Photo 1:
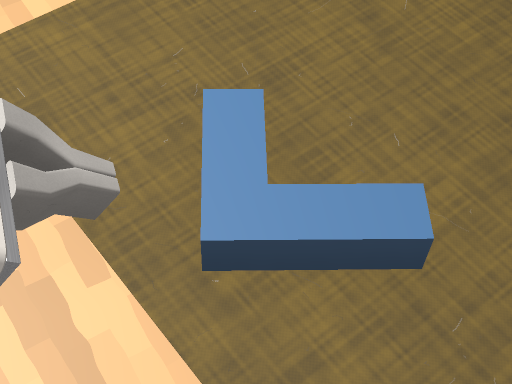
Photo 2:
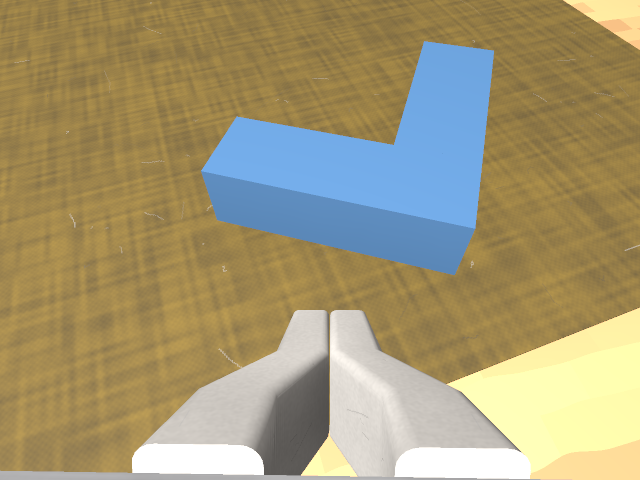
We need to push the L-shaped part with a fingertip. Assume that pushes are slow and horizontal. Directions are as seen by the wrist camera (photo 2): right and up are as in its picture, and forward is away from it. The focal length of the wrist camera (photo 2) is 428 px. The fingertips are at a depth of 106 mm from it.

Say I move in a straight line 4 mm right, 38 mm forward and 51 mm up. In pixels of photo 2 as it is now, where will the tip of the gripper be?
(339, 168)

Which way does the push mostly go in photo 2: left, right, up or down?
up

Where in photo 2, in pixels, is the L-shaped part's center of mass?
(389, 157)

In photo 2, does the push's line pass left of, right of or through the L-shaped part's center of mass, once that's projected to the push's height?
Left of it

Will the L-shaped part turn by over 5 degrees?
Yes
